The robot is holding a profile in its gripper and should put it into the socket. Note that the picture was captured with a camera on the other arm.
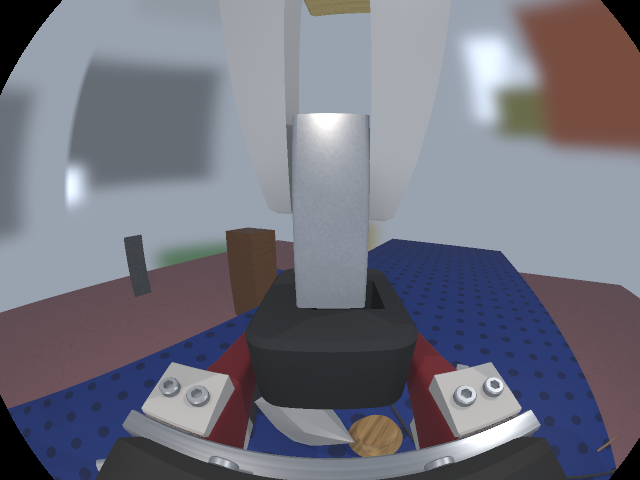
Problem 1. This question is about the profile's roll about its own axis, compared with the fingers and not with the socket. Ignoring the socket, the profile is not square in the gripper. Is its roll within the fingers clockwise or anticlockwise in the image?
Anticlockwise
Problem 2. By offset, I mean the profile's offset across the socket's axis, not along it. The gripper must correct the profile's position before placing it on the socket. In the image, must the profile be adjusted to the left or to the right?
To the right
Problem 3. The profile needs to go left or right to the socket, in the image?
Right
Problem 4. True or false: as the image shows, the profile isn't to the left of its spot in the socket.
False
